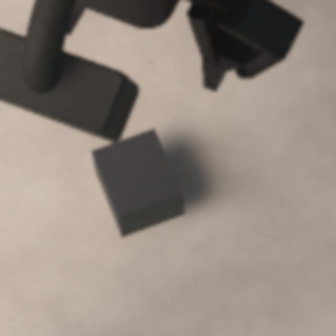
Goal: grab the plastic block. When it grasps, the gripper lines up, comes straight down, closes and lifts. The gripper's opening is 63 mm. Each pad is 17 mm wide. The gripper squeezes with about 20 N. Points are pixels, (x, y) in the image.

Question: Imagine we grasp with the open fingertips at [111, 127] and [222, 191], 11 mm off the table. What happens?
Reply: It slips out as the fingers close.
